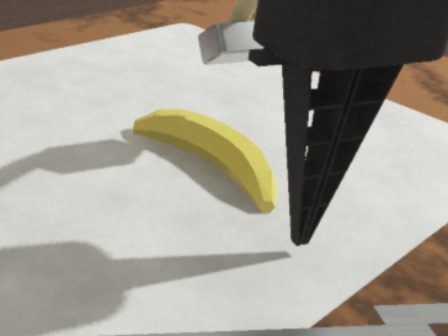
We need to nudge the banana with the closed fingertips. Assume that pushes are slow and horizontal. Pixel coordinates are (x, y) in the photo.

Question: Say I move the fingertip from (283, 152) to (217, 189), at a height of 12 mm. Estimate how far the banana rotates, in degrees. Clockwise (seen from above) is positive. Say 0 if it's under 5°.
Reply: 38
